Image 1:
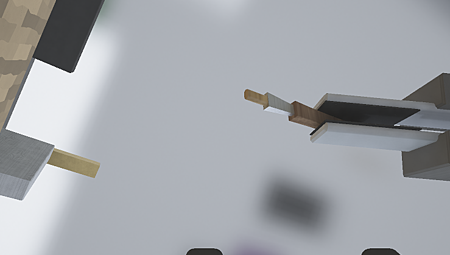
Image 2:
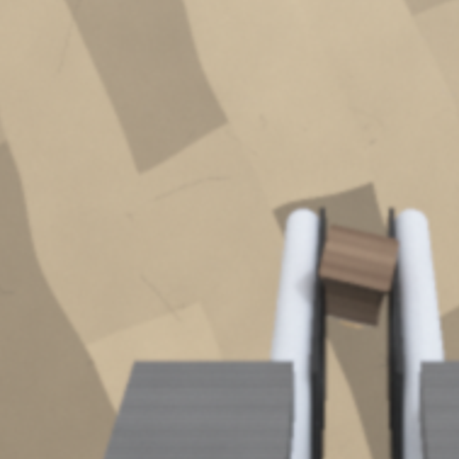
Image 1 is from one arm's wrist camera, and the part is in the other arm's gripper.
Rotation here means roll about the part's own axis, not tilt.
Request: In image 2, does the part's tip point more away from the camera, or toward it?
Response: Away
